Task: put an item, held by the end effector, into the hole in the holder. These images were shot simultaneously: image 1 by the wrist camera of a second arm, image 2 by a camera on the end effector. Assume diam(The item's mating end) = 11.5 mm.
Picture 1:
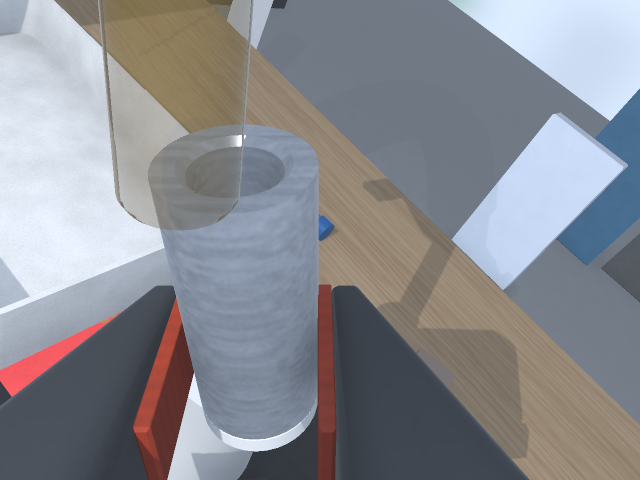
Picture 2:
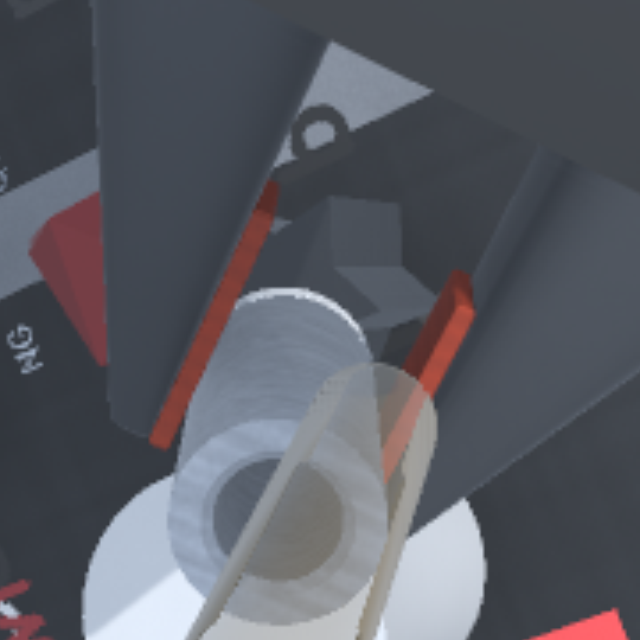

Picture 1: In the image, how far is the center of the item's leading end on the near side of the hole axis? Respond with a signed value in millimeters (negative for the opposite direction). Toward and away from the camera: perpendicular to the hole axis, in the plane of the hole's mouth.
+13.0

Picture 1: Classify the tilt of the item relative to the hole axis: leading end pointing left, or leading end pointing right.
Left

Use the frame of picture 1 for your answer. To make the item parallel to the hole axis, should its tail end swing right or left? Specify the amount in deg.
9 degrees left

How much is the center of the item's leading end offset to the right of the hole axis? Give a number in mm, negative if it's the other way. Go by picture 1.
-6.3
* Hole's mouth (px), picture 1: x=234, y=163
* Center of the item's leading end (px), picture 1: x=179, y=199
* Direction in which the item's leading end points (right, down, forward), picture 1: [-0.14, 0.80, 0.58]
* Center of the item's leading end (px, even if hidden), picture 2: x=374, y=422
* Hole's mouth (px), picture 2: x=278, y=524
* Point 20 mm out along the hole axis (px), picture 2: x=274, y=610
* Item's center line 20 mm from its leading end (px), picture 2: x=343, y=498
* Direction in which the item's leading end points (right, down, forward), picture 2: [0.12, -0.41, 0.90]
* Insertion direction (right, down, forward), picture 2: [-0.03, -0.42, 0.91]
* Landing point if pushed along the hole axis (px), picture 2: x=373, y=406
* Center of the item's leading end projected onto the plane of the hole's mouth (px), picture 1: x=187, y=236

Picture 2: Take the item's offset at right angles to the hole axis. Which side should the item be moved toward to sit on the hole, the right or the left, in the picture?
left

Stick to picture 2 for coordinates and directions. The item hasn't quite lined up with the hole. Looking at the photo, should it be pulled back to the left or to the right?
It should be pulled back to the left.
